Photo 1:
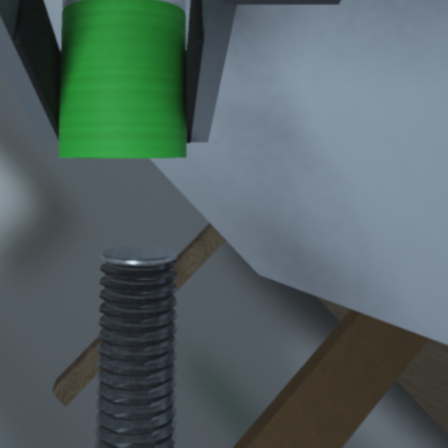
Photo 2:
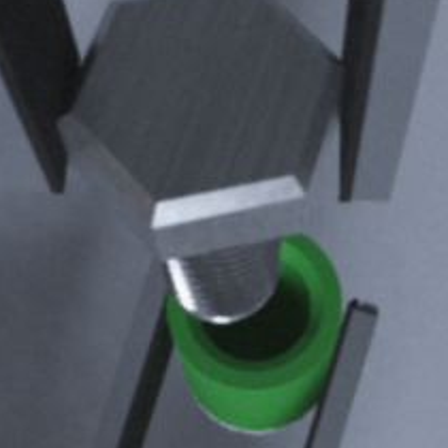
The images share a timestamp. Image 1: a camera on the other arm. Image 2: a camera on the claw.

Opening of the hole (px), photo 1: [123, 157]
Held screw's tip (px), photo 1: [138, 251]
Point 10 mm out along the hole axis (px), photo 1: [122, 206]
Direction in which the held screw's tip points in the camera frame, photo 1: [0.01, -0.99, 0.10]
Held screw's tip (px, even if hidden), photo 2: [222, 268]
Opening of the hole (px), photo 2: [255, 302]
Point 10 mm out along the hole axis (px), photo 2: [253, 281]
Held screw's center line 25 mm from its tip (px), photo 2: [215, 199]
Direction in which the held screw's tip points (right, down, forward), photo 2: [-0.04, 0.45, 0.89]
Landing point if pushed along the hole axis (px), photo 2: [228, 308]
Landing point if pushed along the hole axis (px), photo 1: [139, 157]

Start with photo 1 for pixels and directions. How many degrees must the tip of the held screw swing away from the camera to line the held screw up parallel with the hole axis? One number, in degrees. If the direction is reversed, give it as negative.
0

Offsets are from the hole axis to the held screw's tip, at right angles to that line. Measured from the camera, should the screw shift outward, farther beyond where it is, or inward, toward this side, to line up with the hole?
Outward

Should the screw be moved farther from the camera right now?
Yes

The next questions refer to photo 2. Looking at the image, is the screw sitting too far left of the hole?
Yes

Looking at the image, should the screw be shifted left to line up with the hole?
No
